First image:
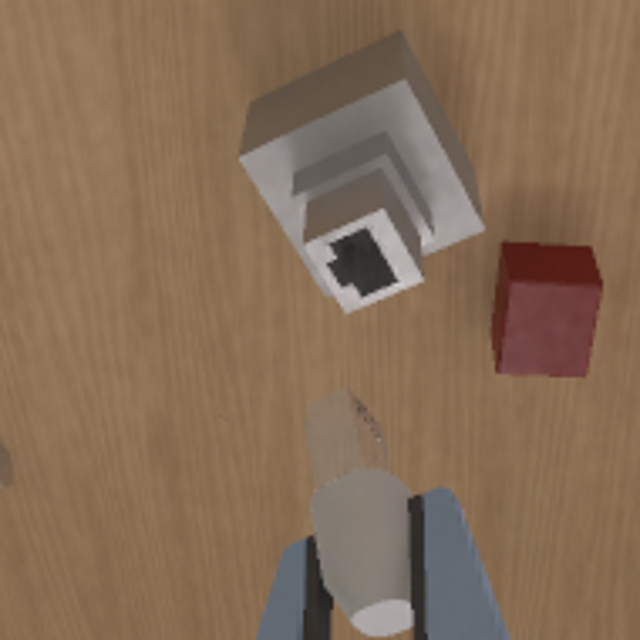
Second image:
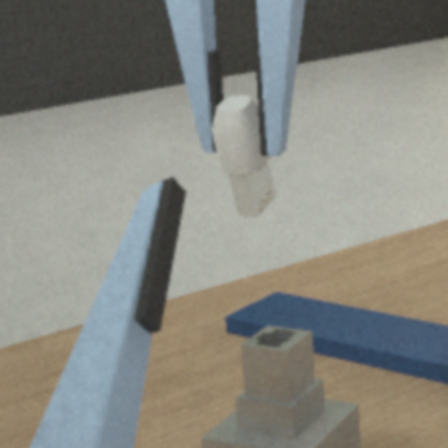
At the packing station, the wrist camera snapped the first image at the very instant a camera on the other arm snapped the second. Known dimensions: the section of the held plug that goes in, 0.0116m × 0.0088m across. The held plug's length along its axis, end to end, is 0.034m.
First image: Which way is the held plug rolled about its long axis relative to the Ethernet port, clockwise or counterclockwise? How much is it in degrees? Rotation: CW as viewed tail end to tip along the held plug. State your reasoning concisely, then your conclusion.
Across its tip, its midline runs from (317, 425) to (371, 402)
Matched to the Ethernet port, that would run from (317, 425) to (371, 402)
So it's rolled about 0°
Answer: 0°

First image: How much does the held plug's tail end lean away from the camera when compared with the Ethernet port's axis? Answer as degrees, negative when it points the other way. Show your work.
Tip at (344, 413)
30 mm back along its center line: (381, 592)
If it were straight, that would be at (342, 557)
The difference has a component of 42.7 px farther from the camera
At about 5.44 px/mm, that's 42.7 / 5.44 = 7.8 mm
Its tail end leans asin(7.8 / 30) = 15° that way, so its tip points closer to the camera
Answer: 15

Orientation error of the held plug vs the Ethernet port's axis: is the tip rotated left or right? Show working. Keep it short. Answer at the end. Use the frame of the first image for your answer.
Tip at (344, 413)
30 mm back along its center line: (381, 592)
If it were straight, that would be at (342, 557)
The difference has a component of 39.6 px right
At about 7.69 px/mm, that's 39.6 / 7.69 = 5.1 mm
Its tail end leans asin(5.1 / 30) = 10° that way, so its tip points left
Answer: Left
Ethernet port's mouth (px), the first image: (364, 262)
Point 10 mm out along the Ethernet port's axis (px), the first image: (364, 293)
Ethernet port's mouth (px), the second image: (276, 338)
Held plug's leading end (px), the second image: (257, 206)
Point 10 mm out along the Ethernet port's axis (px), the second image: (274, 306)
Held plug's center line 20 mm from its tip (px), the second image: (244, 147)
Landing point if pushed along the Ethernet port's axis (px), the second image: (266, 337)
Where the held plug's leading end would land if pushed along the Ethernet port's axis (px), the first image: (346, 272)

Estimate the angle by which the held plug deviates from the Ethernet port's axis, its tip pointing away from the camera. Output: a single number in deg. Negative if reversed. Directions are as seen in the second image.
17

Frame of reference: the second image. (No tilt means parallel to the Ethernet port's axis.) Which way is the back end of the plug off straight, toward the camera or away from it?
Toward the camera, by 17°.
